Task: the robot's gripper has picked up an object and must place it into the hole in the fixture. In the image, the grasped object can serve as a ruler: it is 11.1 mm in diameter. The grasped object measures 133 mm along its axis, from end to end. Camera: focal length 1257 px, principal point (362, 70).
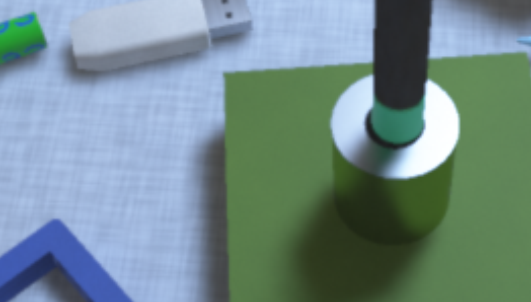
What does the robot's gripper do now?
It's lined up and straight, so slide it straight in.
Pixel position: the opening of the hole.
(394, 123)
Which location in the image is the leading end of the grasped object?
(398, 123)
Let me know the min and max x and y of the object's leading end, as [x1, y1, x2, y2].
[376, 106, 419, 141]
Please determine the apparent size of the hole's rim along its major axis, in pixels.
62 px
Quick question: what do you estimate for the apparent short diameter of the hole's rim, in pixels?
51 px
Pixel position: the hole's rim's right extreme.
(425, 124)
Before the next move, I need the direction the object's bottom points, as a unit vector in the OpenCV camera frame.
[0.00, 0.59, 0.81]
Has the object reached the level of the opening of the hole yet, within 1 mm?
yes
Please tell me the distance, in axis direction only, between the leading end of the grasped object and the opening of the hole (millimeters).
0.2 mm
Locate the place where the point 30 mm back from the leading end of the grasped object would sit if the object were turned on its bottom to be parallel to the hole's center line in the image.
(402, 38)
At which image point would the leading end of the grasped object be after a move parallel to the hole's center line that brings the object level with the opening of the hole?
(398, 124)
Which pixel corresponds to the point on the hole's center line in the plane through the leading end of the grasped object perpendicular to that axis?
(394, 123)
